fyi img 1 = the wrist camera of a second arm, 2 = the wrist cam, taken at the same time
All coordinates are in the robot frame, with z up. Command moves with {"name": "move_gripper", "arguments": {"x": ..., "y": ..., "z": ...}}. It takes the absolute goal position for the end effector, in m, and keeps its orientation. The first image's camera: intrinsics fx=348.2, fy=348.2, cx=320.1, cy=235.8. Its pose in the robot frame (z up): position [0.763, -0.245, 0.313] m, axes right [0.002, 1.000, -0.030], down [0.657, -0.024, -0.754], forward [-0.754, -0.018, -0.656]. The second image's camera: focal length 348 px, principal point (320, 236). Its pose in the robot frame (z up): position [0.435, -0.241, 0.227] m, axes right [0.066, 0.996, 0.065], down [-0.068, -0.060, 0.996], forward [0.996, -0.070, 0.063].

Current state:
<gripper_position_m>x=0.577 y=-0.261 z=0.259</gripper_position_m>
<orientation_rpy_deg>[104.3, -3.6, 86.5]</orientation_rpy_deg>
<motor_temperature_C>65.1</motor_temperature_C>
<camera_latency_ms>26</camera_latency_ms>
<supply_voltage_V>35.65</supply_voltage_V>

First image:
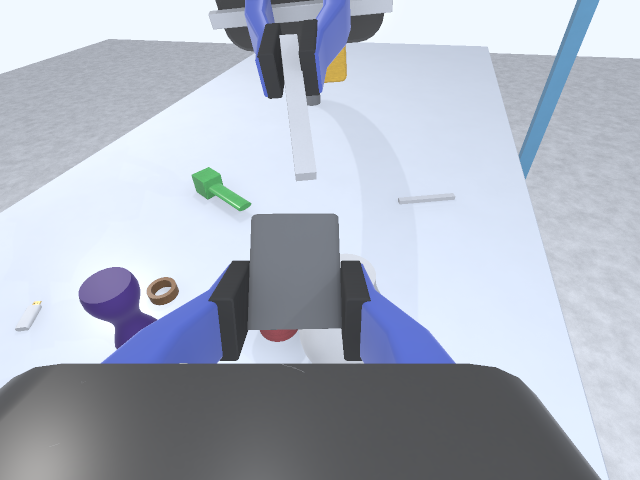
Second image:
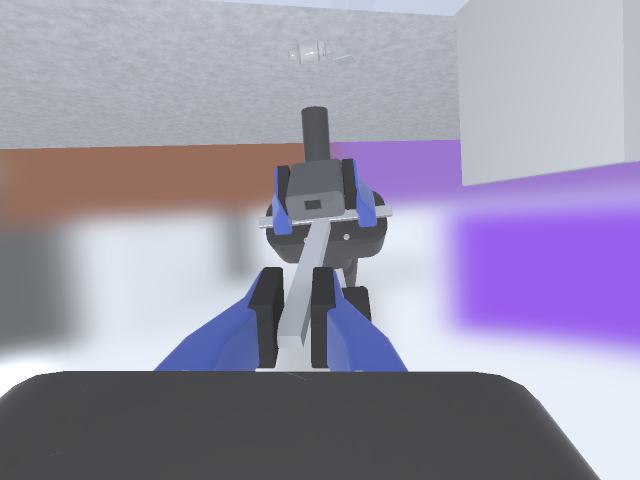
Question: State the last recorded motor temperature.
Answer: 65.1 C
